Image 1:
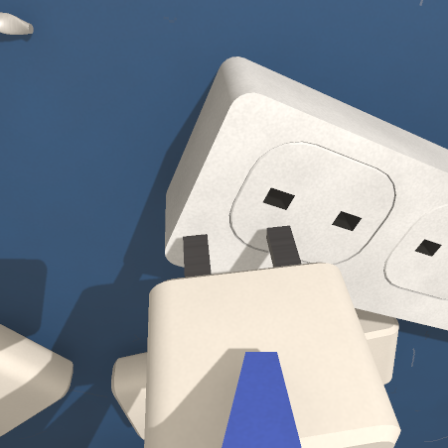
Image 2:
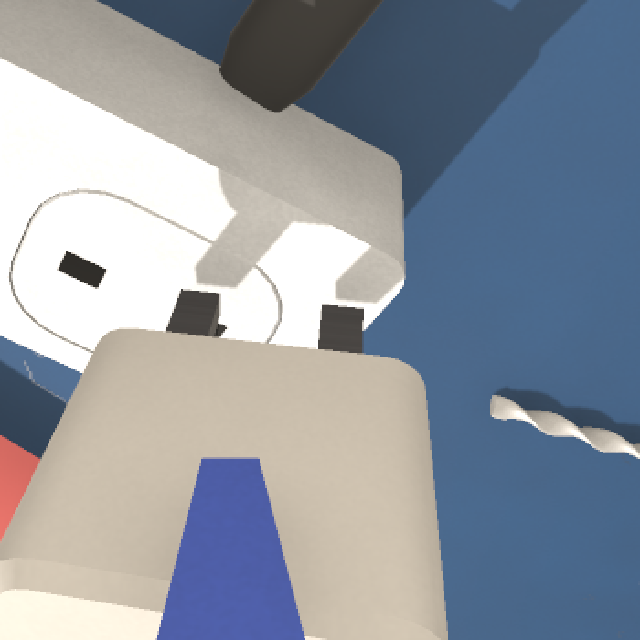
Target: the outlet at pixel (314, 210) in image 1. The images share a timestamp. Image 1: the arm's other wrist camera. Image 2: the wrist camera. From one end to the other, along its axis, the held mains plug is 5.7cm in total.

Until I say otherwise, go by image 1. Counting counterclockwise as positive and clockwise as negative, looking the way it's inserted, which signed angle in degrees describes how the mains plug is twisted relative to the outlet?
27°
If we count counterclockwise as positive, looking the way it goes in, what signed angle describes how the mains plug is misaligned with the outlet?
27°
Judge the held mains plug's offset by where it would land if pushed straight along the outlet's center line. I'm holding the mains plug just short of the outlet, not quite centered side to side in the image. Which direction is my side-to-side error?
Leftward.
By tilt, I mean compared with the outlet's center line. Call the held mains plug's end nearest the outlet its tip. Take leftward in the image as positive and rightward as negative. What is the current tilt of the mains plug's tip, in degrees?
-2°
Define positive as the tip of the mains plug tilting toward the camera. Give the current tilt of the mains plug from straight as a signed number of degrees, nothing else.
7
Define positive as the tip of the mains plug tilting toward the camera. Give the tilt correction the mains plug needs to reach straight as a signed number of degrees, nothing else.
-7
